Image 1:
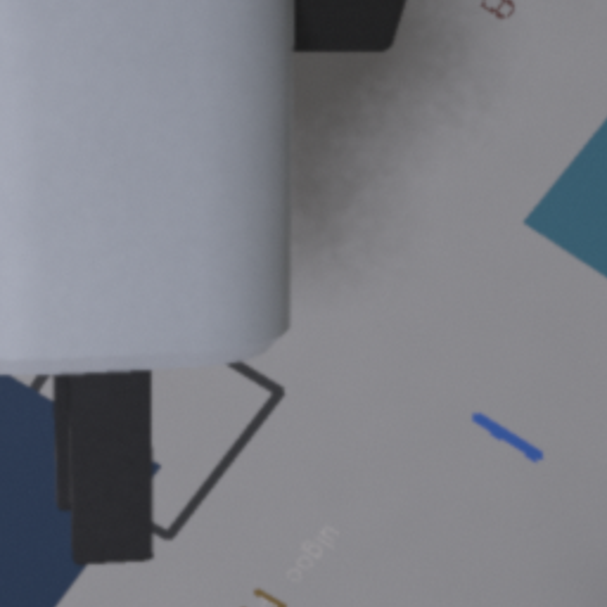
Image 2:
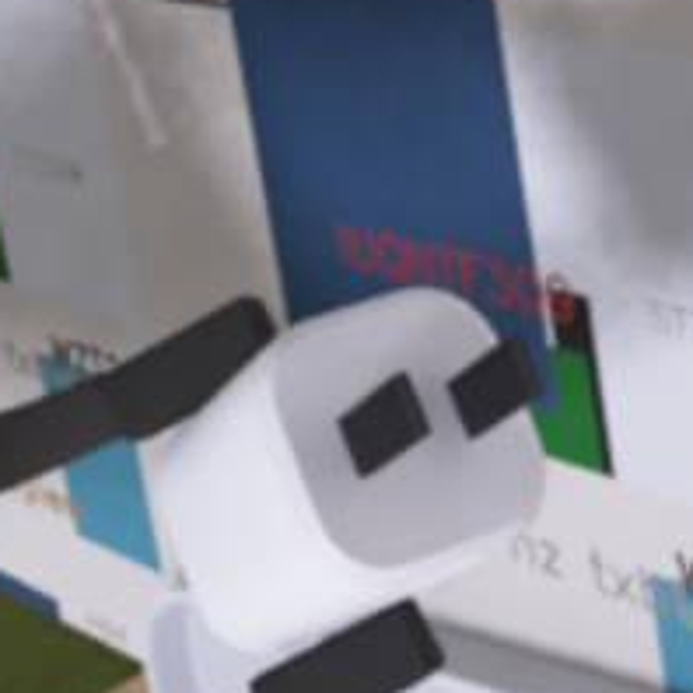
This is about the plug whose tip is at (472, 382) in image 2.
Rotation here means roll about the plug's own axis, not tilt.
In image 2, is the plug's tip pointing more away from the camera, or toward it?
toward
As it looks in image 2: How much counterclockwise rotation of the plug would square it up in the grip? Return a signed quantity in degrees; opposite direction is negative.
+7
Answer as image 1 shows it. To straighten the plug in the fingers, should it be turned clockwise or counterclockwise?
clockwise
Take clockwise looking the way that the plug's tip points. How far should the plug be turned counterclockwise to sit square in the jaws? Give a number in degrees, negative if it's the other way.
-7
